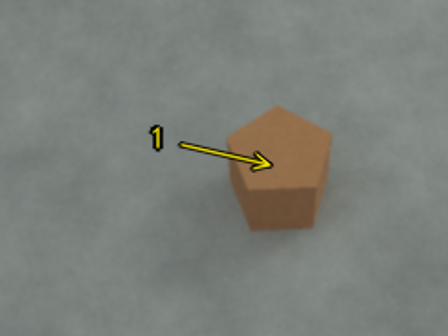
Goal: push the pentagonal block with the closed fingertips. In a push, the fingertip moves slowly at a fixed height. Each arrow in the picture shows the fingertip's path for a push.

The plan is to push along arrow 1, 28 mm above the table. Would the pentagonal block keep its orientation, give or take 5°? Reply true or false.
true
